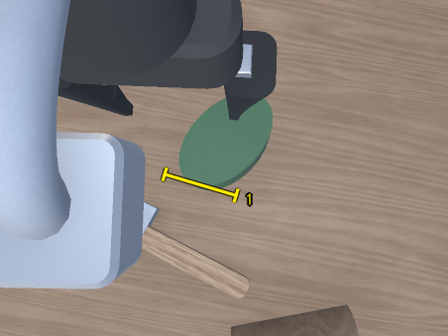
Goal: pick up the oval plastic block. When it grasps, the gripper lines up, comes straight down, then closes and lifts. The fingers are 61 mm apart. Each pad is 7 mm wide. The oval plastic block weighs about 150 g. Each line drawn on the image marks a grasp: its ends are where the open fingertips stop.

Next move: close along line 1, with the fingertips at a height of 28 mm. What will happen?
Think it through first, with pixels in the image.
Open fingertips: (164, 174) and (236, 195)
Way in: clear.
The fingers overlap it by 12 mm from their tips.
They only catch its edge, so the first finger pushes it aside.
Answer: A finger catches its edge, and pushes it aside.
